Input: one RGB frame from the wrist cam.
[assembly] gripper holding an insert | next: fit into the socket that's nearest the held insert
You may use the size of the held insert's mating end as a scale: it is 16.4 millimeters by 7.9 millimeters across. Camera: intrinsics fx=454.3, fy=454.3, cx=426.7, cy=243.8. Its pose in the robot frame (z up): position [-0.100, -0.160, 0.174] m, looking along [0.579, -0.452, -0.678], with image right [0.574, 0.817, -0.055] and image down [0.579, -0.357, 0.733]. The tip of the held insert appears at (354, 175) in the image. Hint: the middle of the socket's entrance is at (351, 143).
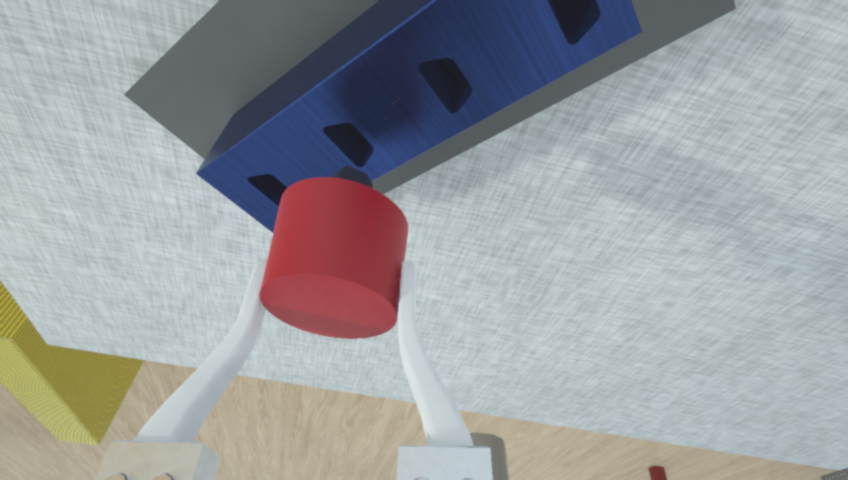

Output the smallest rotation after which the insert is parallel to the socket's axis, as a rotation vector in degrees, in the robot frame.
[1, -3, 0]
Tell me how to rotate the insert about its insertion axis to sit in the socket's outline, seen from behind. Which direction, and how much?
Clockwise, 25 degrees
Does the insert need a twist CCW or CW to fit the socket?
It needs a 25° twist CW.
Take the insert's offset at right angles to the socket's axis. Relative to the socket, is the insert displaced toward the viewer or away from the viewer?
Away from the viewer
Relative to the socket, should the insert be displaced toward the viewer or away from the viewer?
Toward the viewer
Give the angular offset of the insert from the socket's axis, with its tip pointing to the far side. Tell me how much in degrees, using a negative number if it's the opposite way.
-1
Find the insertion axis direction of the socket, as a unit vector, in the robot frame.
[0.00, 0.00, -1.00]
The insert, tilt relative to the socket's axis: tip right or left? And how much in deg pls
left, 3°
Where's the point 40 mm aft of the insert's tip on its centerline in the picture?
(335, 280)
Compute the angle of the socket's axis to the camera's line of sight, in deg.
37°
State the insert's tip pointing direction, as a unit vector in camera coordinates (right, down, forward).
[0.01, -0.76, 0.65]
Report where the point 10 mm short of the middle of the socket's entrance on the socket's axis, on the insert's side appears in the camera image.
(346, 162)
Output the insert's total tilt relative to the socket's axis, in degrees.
3°
